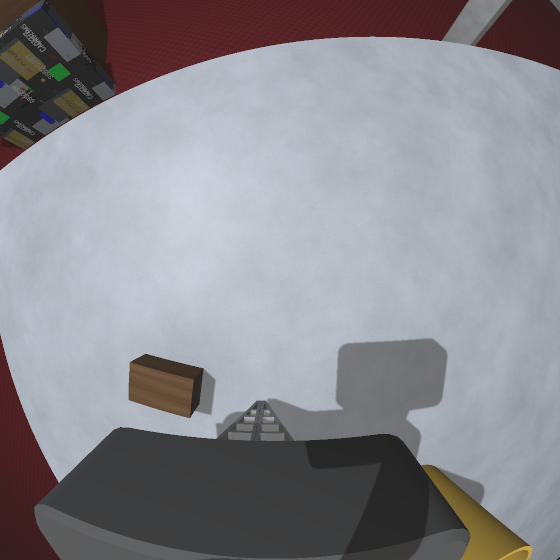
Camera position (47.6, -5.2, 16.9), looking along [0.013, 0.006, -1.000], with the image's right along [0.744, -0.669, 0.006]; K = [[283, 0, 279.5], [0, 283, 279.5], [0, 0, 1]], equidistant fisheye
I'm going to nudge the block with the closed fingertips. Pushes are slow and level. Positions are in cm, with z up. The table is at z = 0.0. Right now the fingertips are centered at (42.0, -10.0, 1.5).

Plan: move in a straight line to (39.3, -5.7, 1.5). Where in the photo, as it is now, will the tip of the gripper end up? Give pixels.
(179, 383)

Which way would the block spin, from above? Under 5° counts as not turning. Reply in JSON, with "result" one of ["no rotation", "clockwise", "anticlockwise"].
{"result": "anticlockwise"}
